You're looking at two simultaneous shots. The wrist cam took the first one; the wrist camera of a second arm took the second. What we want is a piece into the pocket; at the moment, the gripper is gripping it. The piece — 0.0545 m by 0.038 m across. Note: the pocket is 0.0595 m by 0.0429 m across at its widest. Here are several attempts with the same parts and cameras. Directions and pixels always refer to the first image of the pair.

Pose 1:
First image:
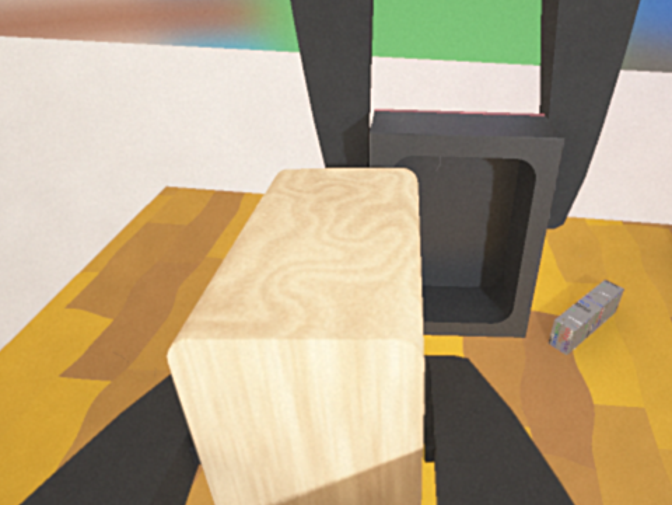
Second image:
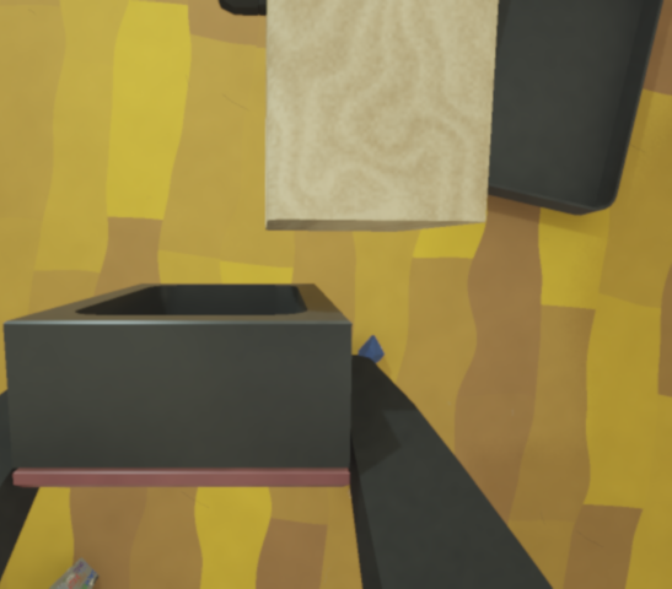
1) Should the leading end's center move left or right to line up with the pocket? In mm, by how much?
right, 32 mm
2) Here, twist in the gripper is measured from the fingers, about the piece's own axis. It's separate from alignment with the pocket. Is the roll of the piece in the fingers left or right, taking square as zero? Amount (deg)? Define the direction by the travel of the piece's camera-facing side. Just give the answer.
0°
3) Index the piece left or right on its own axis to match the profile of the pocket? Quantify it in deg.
right, 2°
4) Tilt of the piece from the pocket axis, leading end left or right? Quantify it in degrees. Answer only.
0°
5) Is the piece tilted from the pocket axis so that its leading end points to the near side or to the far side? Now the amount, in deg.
0°
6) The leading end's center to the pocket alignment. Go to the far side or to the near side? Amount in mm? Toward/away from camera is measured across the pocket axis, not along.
far side, 5 mm
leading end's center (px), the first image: (351, 259)
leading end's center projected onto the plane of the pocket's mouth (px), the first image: (355, 234)

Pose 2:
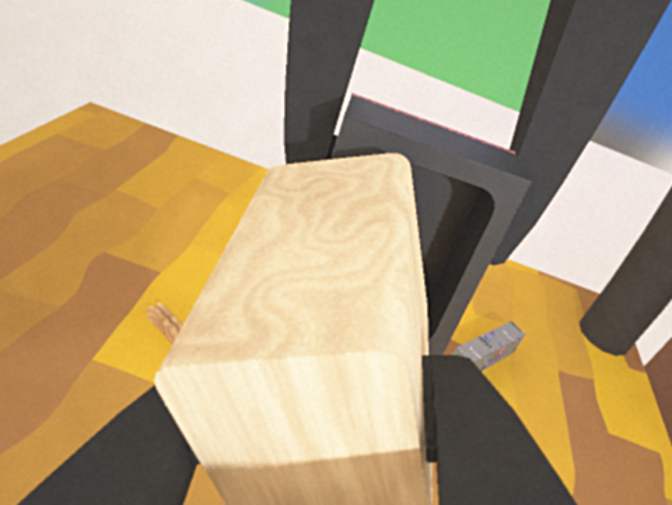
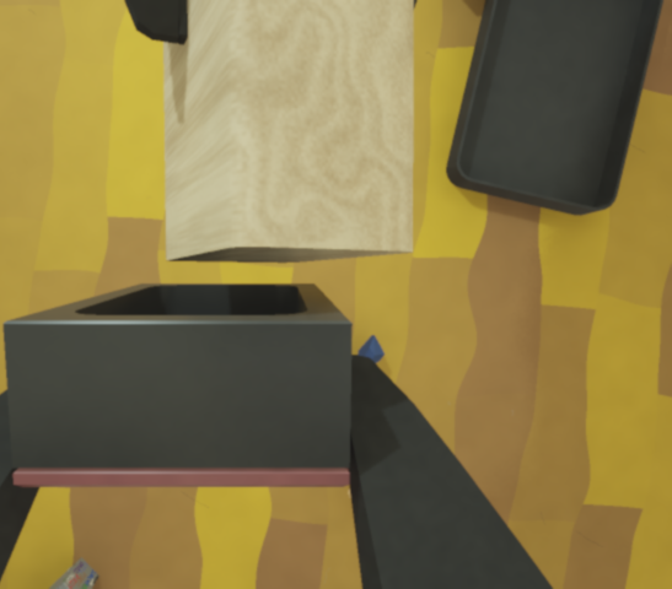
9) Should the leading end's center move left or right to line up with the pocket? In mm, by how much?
right, 13 mm
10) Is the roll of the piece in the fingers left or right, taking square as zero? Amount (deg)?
left, 6°
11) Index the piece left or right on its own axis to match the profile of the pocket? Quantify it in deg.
right, 26°
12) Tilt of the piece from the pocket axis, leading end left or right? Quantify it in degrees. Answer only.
right, 1°
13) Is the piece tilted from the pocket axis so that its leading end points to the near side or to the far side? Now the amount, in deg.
near side, 5°
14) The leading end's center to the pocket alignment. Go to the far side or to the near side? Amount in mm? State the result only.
far side, 7 mm
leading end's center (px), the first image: (353, 249)
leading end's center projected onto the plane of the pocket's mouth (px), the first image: (355, 234)
